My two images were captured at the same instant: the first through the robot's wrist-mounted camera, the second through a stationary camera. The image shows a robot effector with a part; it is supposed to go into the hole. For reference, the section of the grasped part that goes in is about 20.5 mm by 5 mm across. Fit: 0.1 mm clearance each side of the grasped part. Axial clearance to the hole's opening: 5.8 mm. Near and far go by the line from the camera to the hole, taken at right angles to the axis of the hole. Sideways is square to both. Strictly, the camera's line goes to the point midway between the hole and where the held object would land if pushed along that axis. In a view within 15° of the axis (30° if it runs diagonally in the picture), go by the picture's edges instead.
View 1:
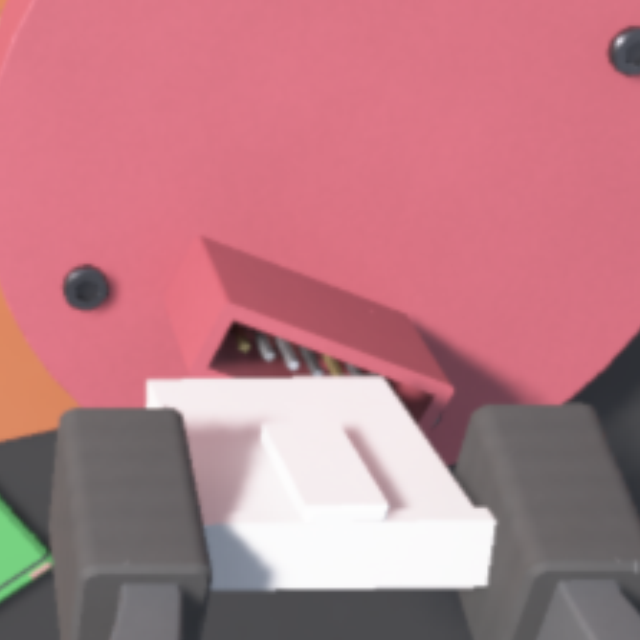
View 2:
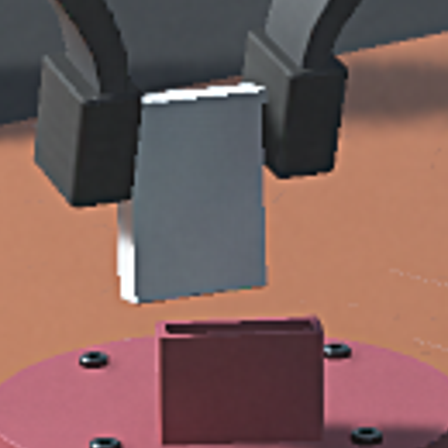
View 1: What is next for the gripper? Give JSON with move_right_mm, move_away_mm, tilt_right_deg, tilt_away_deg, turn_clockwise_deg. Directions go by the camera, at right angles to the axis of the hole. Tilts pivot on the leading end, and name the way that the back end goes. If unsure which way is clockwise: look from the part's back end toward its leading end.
{"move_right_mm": 5.5, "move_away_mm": 3.7, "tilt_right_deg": -2, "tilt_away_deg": 3, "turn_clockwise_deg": 22}
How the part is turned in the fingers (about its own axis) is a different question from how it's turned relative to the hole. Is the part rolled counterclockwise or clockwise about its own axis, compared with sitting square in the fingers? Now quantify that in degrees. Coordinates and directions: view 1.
0.0°
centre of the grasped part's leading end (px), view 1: [262, 403]
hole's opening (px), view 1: [321, 381]
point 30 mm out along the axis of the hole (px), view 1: [407, 556]
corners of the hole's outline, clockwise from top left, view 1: [232, 319], [435, 395], [407, 441], [206, 368]
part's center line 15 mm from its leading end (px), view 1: [301, 477]
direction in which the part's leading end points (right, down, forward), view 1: [-0.02, -0.39, 0.92]
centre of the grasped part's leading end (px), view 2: [194, 292]
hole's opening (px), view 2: [238, 326]
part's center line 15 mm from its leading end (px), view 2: [190, 188]
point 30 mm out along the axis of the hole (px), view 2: [235, 121]
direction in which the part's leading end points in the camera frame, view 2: [0.03, 0.99, 0.14]
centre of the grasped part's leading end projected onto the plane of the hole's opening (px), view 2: [194, 331]
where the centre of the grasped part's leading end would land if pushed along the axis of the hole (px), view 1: [250, 374]
